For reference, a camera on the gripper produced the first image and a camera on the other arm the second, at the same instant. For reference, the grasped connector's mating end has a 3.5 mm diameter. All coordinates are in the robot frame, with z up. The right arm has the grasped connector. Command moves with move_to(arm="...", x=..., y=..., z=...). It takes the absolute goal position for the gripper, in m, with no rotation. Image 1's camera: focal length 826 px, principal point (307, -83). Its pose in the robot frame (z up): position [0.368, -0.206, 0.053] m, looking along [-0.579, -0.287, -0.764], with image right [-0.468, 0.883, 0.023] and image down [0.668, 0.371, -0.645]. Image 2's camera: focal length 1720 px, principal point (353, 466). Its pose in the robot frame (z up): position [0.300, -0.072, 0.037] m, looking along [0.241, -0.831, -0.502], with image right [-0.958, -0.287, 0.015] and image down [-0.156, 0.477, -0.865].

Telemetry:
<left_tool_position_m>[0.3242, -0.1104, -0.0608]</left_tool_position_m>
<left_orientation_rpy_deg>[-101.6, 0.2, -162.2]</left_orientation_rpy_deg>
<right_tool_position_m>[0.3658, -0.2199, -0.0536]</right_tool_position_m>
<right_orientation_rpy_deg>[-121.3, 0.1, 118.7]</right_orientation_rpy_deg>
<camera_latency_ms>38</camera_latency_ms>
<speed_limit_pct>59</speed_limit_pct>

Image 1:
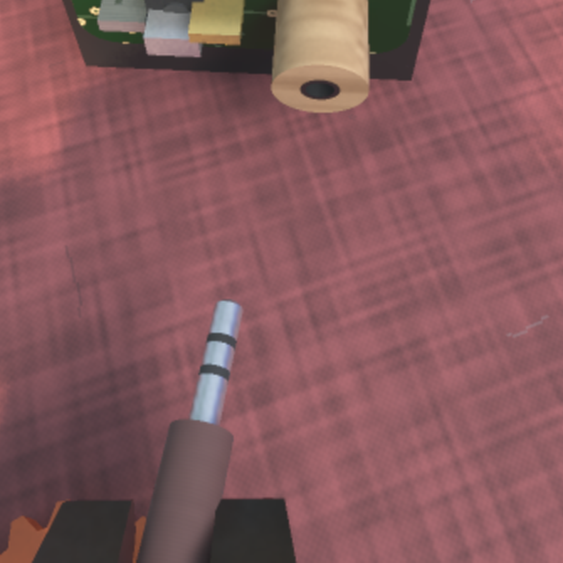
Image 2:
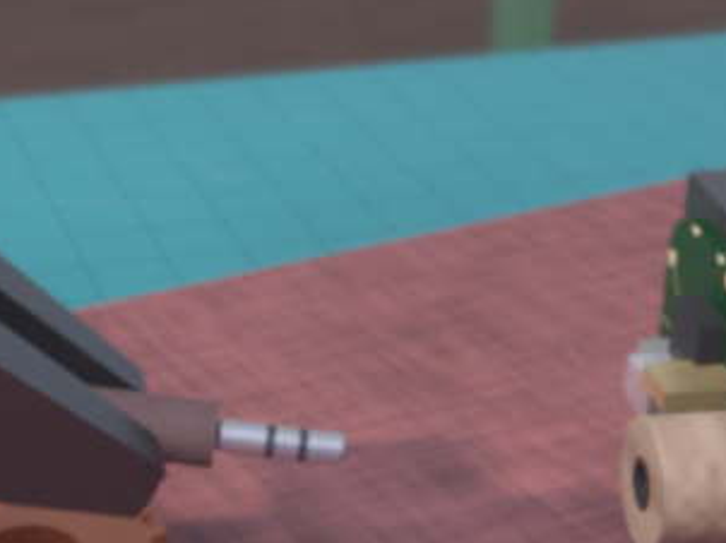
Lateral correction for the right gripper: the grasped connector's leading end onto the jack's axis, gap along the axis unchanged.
move_to(arm="right", x=0.3614, y=-0.2107, z=-0.0542)
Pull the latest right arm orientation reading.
[-121.3, 0.1, 118.7]
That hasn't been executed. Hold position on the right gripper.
move_to(arm="right", x=0.3658, y=-0.2199, z=-0.0536)
